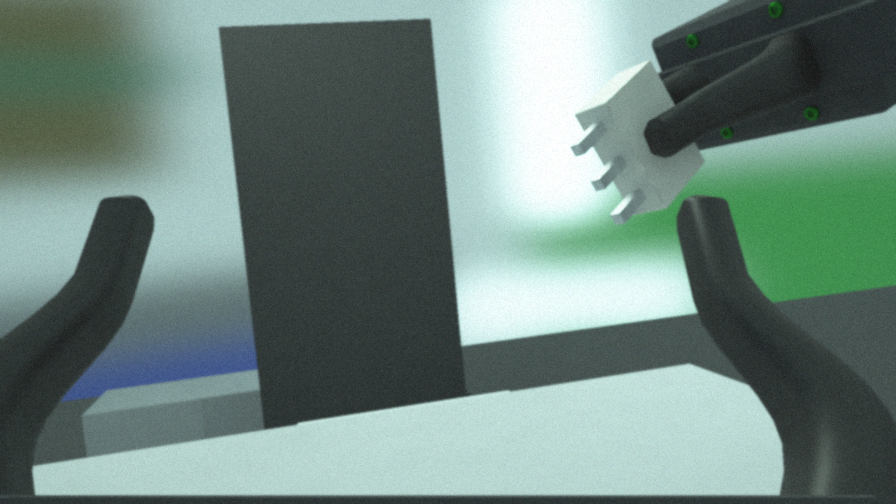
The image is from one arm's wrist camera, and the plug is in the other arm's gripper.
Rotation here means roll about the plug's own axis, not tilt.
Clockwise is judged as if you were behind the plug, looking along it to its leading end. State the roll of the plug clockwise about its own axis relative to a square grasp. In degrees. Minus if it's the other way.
0
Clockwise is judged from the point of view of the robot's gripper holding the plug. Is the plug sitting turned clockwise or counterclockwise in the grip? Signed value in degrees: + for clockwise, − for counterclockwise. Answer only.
0
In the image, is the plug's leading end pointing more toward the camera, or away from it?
Toward
